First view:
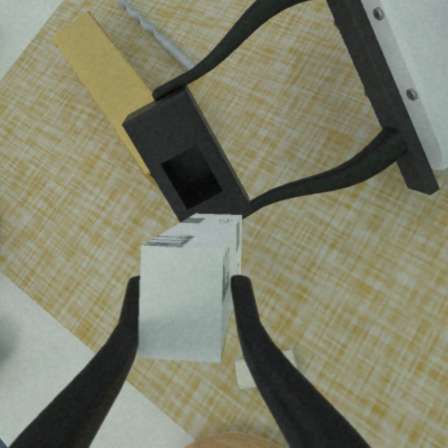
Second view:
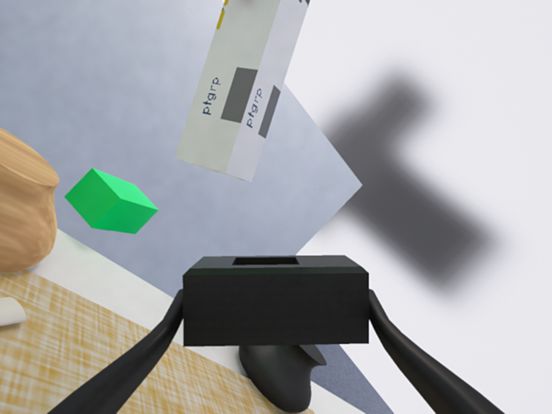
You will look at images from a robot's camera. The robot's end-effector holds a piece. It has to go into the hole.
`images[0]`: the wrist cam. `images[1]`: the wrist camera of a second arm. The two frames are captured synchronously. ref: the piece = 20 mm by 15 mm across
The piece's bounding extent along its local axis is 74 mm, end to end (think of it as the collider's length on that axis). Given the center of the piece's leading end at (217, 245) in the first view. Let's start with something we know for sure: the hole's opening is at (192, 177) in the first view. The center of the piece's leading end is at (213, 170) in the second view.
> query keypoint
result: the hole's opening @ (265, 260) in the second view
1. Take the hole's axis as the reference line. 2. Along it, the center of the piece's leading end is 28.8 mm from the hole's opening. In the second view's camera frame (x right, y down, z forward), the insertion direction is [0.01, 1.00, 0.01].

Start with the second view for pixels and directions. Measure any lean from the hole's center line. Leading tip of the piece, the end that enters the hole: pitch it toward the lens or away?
Toward the lens
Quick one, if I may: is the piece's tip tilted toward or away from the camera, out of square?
Away
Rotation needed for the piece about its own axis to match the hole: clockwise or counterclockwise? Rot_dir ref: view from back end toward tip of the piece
counterclockwise
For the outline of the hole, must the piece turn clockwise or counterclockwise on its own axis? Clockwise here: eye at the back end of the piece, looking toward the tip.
counterclockwise
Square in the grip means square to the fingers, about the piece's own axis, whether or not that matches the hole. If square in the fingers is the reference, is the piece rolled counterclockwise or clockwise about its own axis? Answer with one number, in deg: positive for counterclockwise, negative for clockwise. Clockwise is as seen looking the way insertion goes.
-1
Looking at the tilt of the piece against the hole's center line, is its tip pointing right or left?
left
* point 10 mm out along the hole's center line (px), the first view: (192, 186)
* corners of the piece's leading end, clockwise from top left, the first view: (195, 213), (241, 215), (240, 278), (194, 276)
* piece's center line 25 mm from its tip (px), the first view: (209, 258)
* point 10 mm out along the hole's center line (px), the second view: (265, 229)
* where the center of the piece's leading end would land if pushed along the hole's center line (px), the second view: (214, 261)
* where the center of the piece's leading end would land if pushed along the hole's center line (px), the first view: (214, 213)
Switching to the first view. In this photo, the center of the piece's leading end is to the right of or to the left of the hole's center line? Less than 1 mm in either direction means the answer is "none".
right
